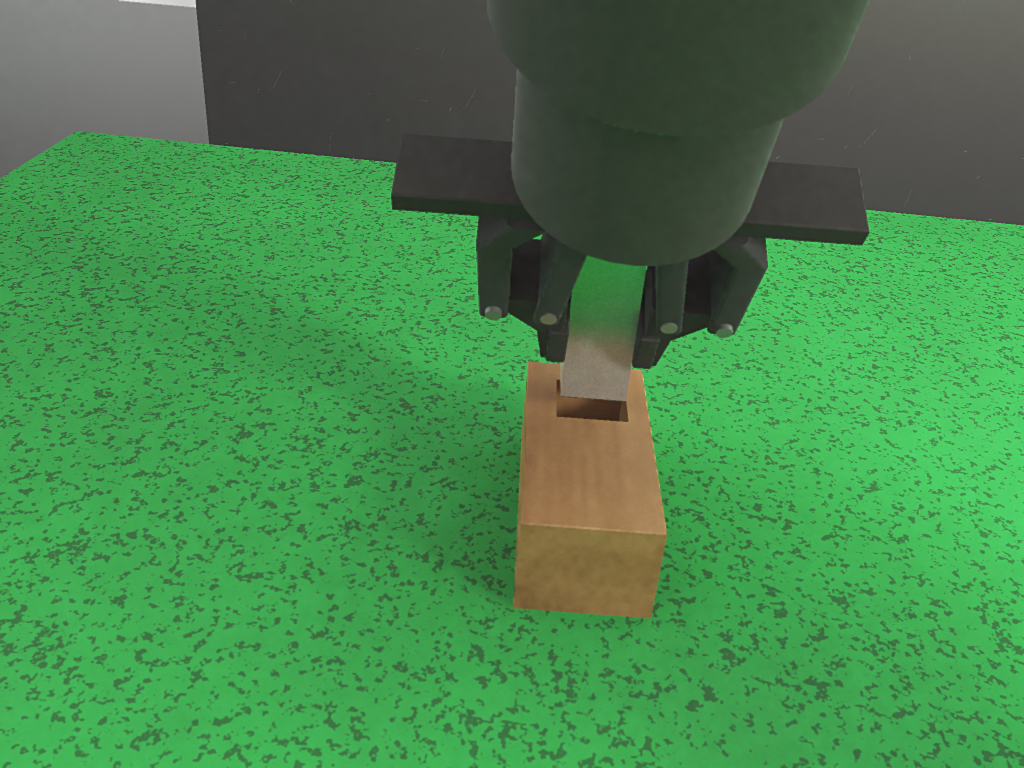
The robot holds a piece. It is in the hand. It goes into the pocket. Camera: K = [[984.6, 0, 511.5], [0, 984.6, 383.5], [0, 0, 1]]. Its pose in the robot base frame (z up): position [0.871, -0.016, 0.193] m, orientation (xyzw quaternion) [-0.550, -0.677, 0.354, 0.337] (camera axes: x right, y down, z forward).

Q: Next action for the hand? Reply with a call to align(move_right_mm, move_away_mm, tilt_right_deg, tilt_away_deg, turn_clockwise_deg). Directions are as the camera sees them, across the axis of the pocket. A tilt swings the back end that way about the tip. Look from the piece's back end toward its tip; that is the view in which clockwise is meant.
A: align(0.5, 0.1, 0, 0, 0)
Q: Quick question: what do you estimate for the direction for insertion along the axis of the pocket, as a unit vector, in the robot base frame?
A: [0.00, 0.00, -1.00]
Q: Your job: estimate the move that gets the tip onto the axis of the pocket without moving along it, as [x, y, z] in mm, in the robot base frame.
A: [-0.1, 0.5, 0.0]
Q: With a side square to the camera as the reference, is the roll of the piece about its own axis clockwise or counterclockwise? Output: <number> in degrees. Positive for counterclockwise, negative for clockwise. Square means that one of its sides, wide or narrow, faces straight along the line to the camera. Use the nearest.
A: 6
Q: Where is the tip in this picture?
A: (591, 383)
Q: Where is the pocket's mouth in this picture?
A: (591, 400)
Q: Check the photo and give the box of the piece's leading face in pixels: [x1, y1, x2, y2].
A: [561, 365, 623, 401]
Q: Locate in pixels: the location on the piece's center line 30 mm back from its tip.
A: (603, 296)
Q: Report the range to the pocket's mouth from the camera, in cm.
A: 30.9 cm
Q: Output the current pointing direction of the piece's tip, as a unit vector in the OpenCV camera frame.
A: [-0.07, 0.85, 0.52]
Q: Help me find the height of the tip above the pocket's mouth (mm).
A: 6.2 mm
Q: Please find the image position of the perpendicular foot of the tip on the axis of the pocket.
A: (593, 383)
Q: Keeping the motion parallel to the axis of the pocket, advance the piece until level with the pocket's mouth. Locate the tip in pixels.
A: (589, 400)
